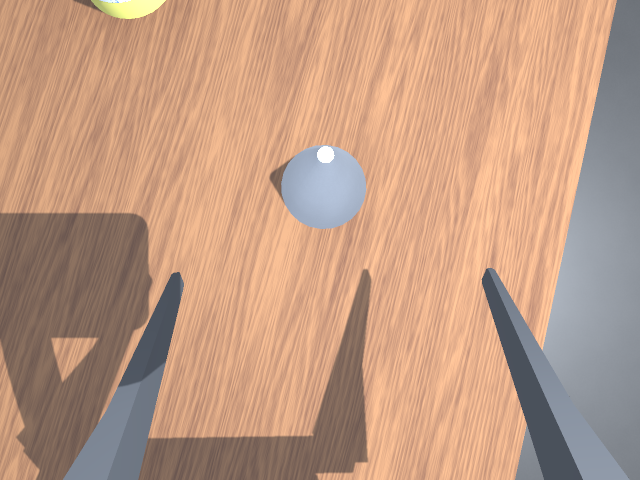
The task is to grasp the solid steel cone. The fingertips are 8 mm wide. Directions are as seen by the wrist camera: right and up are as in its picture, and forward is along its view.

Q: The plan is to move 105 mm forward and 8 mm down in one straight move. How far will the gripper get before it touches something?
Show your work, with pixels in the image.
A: Path of the gripper's tip: [333, 275] to [327, 273]
Height above the table: 93 mm to -13 mm
After 90 mm, a finger hits the table at [422, 275].
Answer: About 90 mm

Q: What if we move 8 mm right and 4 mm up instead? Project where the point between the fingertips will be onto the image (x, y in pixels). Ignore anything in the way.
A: [356, 265]
